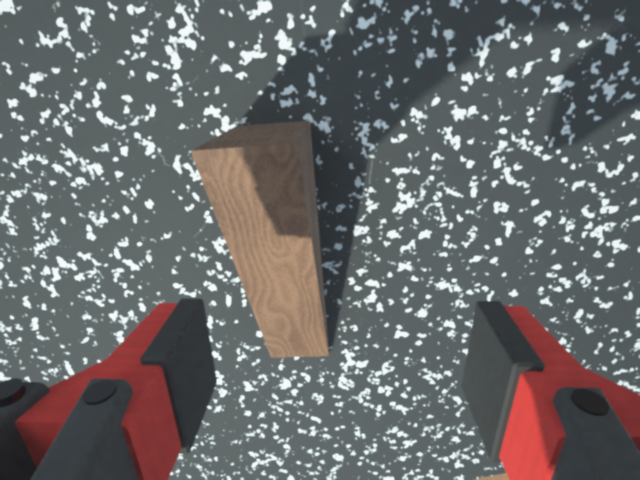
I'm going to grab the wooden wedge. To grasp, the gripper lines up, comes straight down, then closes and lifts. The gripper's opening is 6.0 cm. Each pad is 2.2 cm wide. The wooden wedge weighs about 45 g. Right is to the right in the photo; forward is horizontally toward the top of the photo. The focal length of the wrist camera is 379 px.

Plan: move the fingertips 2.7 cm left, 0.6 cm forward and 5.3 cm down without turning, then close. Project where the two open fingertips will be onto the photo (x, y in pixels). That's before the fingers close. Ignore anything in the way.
(178, 230) and (345, 230)

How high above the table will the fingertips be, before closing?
2.0 cm

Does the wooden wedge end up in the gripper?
Yes

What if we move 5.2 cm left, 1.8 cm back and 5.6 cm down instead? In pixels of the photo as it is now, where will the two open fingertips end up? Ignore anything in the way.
(131, 282) and (280, 283)

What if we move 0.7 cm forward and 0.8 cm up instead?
(196, 339) and (484, 343)

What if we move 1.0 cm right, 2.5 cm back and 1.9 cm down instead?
(271, 367) and (468, 371)

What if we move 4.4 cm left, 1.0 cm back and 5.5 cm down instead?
(145, 268) and (300, 268)
